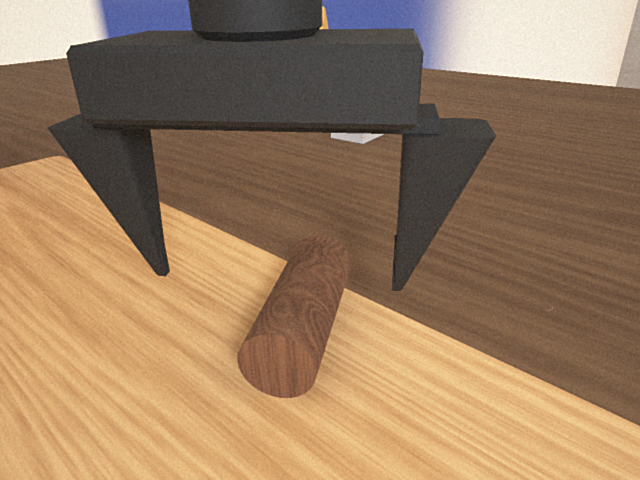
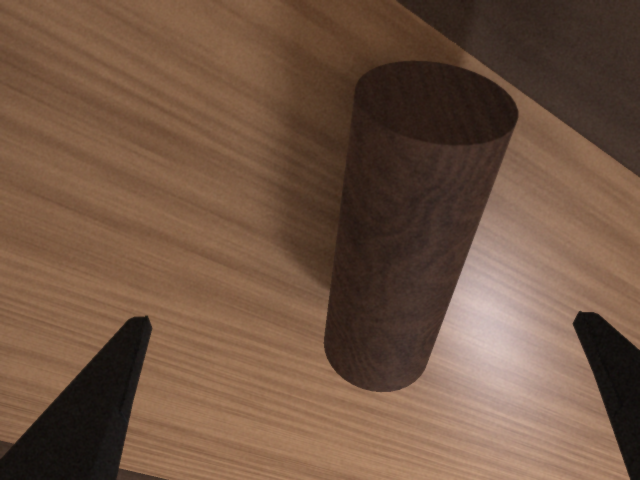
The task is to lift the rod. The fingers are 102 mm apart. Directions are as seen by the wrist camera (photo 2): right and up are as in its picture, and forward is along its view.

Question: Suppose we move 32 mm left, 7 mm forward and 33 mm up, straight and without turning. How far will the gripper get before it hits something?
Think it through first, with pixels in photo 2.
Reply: Path of the gripper's tip: (362, 319) to (232, 183)
Height above the table: 34 mm to 5 mm
After 35 mm, a finger hits the rod at (474, 216).
Answer: About 35 mm
